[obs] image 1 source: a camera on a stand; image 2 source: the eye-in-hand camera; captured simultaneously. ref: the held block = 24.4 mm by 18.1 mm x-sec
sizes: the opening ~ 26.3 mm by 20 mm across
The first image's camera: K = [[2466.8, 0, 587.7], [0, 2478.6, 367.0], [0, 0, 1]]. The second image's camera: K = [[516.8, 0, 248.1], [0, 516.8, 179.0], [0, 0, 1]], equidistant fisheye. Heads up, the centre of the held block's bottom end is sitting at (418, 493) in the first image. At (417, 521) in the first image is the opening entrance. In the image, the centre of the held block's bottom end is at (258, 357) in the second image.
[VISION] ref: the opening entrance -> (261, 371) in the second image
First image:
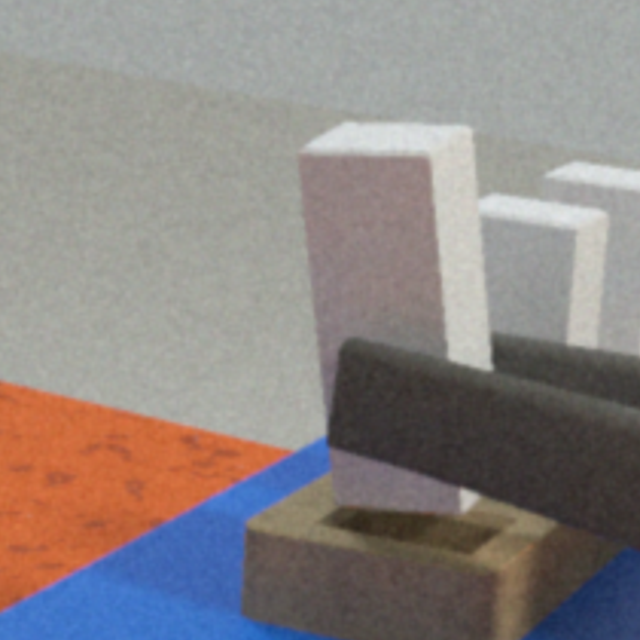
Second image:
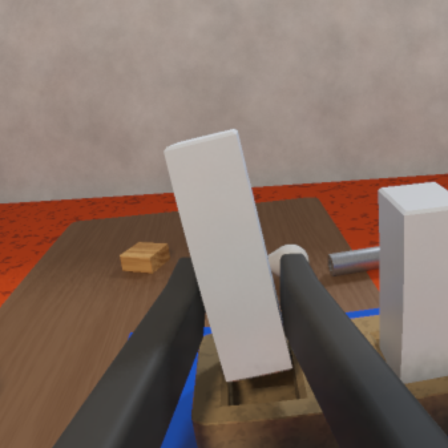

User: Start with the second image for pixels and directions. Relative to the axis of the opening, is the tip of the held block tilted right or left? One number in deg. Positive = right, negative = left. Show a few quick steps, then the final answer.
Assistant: Tip at (258, 357)
50 mm back along its center line: (216, 192)
If it were straight, that would be at (241, 192)
The difference has a component of 25.3 px left
At about 3.83 px/mm, that's 25.3 / 3.83 = 6.6 mm
Its back end leans asin(6.6 / 50) = 8° that way, so its tip points right
Answer: 8
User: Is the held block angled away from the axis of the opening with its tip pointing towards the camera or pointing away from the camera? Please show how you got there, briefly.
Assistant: If it were straight, the held block would be seen about 57° from end-on
It's seen about 64° from end-on
Its back end leans 64 - 57 = 7° away from the camera, so its tip points towards the camera
Answer: towards
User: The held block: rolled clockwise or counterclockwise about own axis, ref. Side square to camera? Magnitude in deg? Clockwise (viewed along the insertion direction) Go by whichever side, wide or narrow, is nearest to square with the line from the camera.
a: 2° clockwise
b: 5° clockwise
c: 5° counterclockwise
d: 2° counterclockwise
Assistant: b
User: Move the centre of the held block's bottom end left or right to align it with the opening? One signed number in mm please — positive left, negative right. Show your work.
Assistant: Tip at (258, 357), opening at (261, 371)
Gap along the axis ≈ 5.2 mm
Pushed straight in, it lands at (260, 371)
Its miss has a component of 1.1 px left
Scale that way ≈ 3.39 px/mm
Offset = 1.1 / 3.39 = 0.3 mm
Answer: -0.3
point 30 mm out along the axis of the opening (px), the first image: (429, 358)
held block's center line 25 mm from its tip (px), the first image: (406, 360)
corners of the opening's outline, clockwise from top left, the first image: (326, 522), (373, 493), (506, 519), (464, 550)
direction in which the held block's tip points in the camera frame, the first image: [0.07, 0.94, 0.33]
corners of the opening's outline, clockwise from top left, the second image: (228, 351), (290, 345), (300, 394), (227, 401)
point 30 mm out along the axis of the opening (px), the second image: (251, 281)
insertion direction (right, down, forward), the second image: [0.10, 0.97, 0.24]
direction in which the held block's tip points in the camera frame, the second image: [0.23, 0.97, 0.12]
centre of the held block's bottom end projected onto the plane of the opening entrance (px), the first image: (416, 521)
